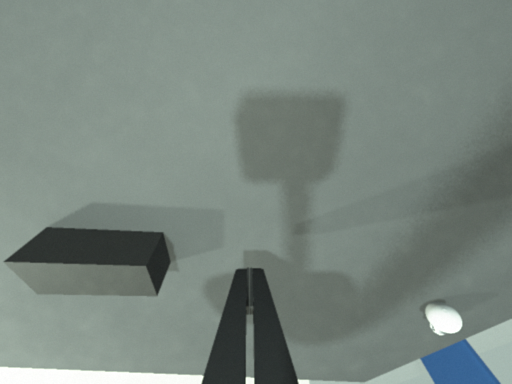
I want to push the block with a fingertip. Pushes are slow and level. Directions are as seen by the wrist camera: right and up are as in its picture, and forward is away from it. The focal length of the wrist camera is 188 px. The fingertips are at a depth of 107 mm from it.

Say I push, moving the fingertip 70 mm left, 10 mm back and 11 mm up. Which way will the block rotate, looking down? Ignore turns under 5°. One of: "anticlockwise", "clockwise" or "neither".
anticlockwise
